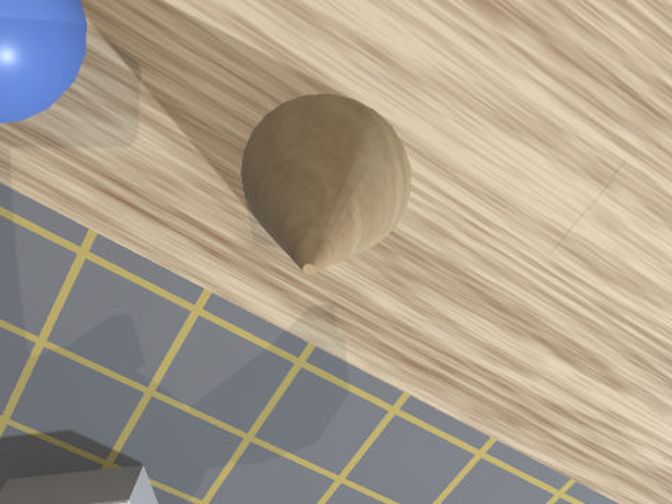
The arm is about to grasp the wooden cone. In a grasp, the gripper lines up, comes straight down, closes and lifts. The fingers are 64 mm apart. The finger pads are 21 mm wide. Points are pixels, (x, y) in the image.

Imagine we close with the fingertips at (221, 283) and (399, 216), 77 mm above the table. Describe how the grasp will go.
It's held firmly, and lifts cleanly.
